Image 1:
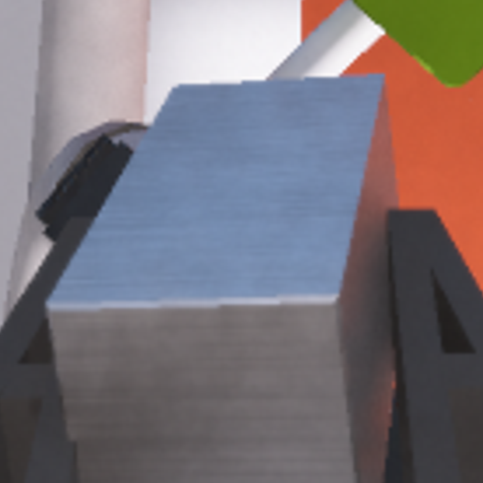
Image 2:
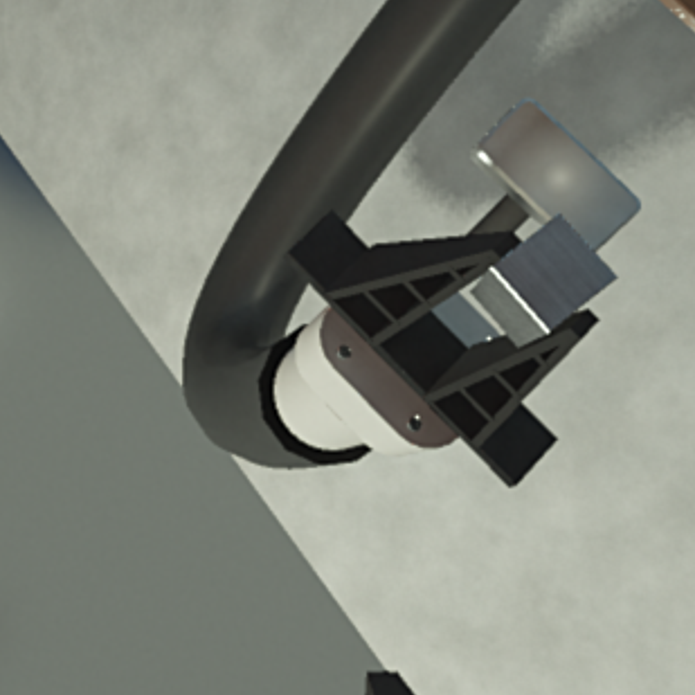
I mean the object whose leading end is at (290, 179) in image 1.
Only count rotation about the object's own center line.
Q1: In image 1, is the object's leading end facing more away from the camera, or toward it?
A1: Away
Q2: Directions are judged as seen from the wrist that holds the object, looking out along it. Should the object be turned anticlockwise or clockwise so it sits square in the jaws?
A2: Clockwise
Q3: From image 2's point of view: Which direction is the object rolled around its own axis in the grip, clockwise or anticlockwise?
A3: Clockwise
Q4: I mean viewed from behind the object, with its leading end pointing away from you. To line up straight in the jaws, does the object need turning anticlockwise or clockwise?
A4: Clockwise
